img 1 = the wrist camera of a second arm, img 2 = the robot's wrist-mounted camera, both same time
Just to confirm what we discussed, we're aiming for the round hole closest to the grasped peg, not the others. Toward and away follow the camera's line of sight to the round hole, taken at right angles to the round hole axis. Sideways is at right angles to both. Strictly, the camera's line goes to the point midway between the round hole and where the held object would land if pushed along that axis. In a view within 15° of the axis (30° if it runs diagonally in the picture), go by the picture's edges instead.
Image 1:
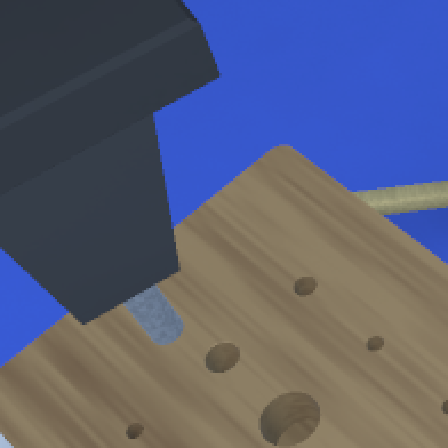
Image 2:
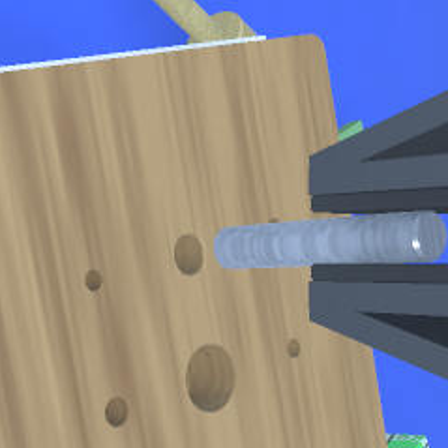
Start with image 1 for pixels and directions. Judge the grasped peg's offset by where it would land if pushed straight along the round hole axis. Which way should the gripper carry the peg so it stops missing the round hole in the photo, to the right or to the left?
It should carry it to the right.
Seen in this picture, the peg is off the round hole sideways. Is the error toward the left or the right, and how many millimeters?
Toward the left, 4.9 mm
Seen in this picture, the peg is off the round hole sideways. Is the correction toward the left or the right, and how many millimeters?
Toward the right, 4.9 mm
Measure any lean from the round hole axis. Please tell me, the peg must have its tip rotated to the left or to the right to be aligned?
To the left.
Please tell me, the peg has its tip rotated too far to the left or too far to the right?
Too far to the right.
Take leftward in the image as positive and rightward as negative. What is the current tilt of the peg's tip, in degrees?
-3°
